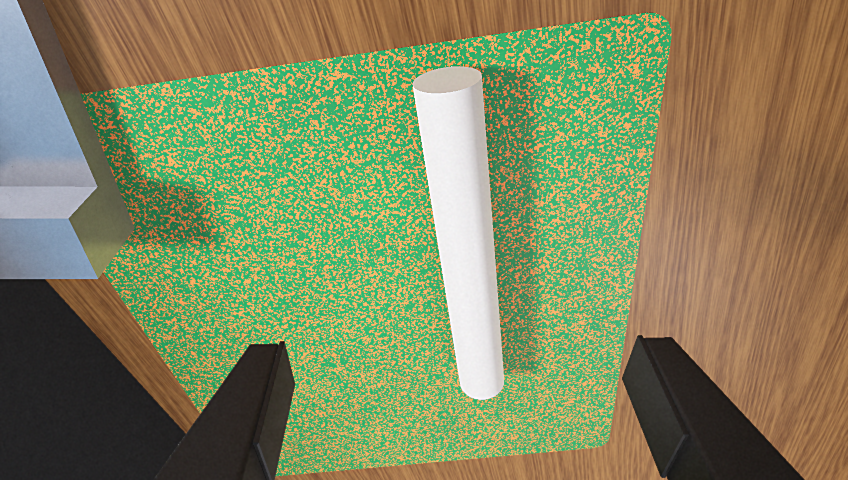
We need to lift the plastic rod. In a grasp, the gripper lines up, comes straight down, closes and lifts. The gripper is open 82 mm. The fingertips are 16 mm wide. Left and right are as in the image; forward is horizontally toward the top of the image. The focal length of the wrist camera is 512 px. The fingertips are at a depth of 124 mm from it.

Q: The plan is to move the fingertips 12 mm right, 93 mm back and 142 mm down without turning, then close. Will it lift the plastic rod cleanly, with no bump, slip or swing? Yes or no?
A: Yes

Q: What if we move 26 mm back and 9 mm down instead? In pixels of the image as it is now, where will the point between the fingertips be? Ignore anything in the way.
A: (454, 393)

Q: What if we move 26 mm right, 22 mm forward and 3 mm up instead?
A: (587, 301)
